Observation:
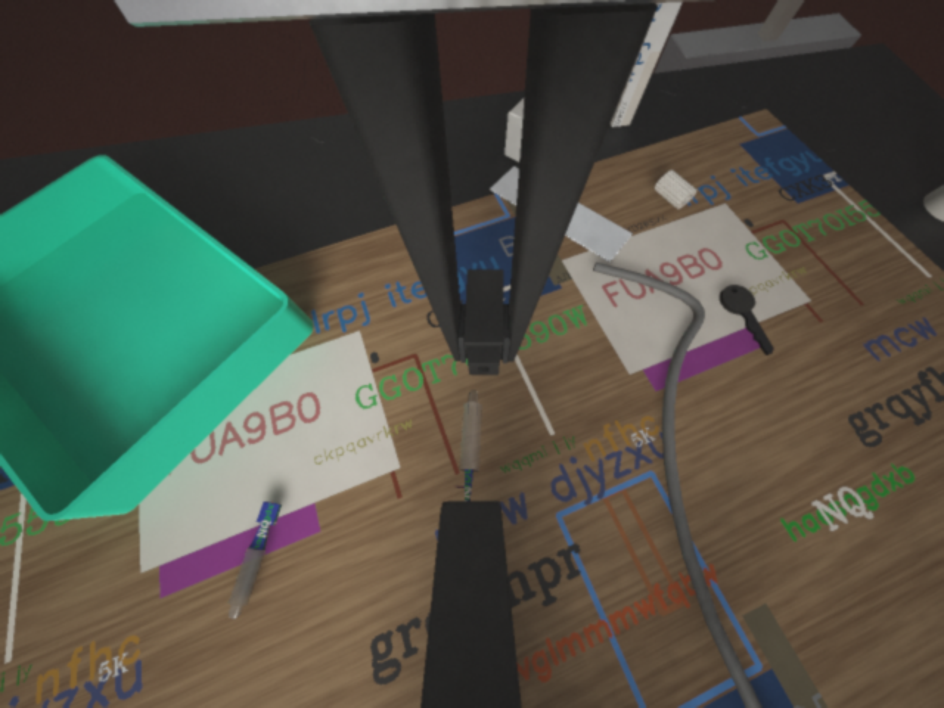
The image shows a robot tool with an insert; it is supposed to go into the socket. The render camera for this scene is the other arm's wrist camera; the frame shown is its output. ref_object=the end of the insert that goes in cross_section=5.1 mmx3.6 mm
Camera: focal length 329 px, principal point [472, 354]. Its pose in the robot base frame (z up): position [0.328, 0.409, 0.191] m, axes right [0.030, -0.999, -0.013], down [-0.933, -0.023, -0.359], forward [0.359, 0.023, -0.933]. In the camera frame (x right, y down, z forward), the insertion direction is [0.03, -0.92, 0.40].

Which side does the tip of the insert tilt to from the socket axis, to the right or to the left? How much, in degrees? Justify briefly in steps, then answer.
Tip at [473, 391]
30 mm back along its center line: [469, 475]
If it were straight, that would be at [471, 475]
The difference has a component of 2.2 px to the left
At about 2.95 px/mm, that's 2.2 / 2.95 = 0.7 mm
Its back end leans asin(0.7 / 30) = 1° that way, so its tip points to the right
Final answer: right, 1 degree

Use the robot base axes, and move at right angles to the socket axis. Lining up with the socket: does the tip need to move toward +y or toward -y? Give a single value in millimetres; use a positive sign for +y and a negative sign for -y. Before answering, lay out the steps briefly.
Move to the right ≈ 3.6 mm, along [0.00, -1.00, 0.00]
Move further from the camera ≈ -0.6 mm, along [-0.04, 0.00, -1.00]
y: 3.6 × -1.0 + -0.6 × 0.0 = -3.6 mm
Final answer: -3.6

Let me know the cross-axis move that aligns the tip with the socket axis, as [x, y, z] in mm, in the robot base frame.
[0.0, -3.6, 0.6]

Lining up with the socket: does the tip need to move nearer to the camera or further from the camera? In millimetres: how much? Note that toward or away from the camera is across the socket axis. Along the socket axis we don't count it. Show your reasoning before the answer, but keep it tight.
Tip at [473, 391], socket at [483, 369]
Gap along the axis ≈ 8.6 mm
Pushed straight in, it lands at [474, 369]
Its miss has a component of 0.6 px further from the camera
Scale that way ≈ 0.92 px/mm
Offset = 0.6 / 0.92 = 0.7 mm
Final answer: nearer, 0.7 mm

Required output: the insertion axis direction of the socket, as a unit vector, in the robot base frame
[1.00, 0.00, -0.04]

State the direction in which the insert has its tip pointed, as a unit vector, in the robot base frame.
[0.99, -0.02, -0.10]

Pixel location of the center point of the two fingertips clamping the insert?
[472, 501]

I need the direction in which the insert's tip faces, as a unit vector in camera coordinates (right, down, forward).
[0.06, -0.89, 0.45]

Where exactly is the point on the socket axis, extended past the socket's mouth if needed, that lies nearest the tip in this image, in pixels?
[483, 390]
